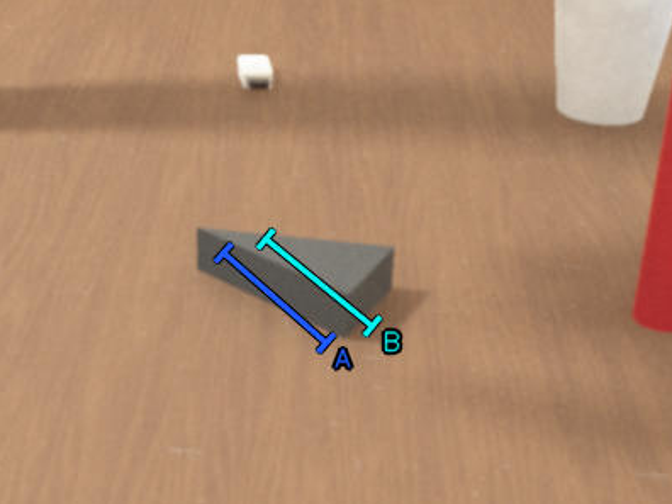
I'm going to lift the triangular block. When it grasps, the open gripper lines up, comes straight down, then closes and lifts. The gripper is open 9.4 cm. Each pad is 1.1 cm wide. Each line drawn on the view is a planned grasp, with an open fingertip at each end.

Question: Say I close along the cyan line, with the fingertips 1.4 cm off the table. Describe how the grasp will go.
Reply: It's held firmly, and lifts cleanly.
